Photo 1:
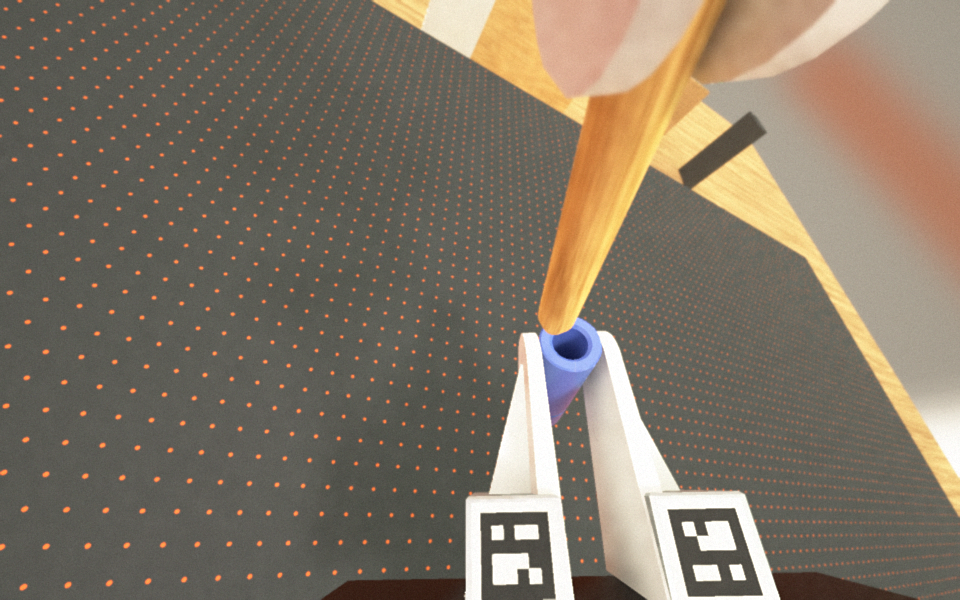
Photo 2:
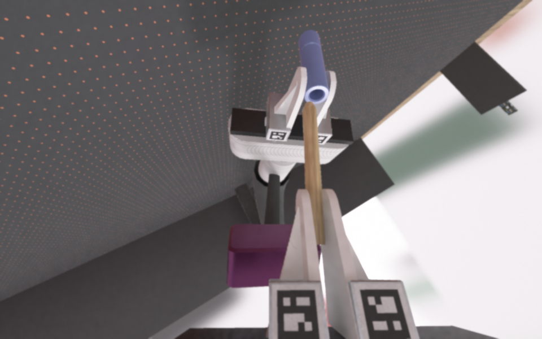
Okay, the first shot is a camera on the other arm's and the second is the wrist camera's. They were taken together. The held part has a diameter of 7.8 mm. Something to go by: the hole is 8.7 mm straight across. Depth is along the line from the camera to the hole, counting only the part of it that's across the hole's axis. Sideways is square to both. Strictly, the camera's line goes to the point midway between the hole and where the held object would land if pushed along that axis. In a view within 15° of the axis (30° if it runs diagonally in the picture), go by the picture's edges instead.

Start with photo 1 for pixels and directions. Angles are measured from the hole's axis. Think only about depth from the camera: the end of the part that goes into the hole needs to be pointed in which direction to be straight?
Toward the camera
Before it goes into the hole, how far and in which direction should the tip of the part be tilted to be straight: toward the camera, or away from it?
5° toward the camera
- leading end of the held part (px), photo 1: (553, 325)
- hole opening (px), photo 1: (570, 341)
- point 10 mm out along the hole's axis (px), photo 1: (580, 321)
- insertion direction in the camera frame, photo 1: [0.02, 0.56, 0.83]
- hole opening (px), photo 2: (316, 95)
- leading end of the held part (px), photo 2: (309, 104)
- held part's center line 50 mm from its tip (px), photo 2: (313, 186)
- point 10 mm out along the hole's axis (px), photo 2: (318, 108)
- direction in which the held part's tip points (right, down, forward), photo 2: [0.03, -0.93, 0.35]
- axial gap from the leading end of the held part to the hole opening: 7.9 mm
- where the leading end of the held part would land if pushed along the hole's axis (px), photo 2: (308, 94)
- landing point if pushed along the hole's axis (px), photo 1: (548, 341)
